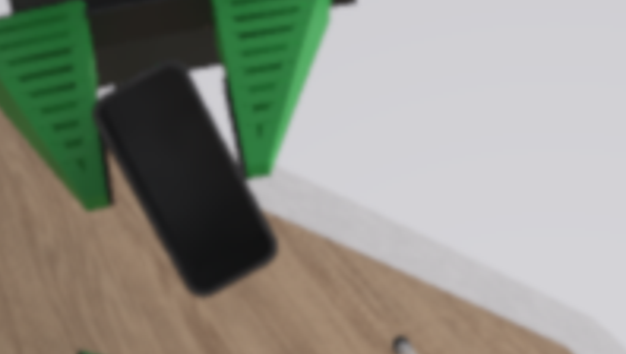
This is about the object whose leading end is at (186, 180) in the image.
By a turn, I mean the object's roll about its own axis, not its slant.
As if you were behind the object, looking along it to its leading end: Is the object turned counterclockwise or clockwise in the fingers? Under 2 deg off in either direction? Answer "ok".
clockwise

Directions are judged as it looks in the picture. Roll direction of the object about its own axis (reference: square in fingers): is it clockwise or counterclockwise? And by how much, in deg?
19 deg counterclockwise

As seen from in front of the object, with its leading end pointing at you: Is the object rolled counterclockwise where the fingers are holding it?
yes
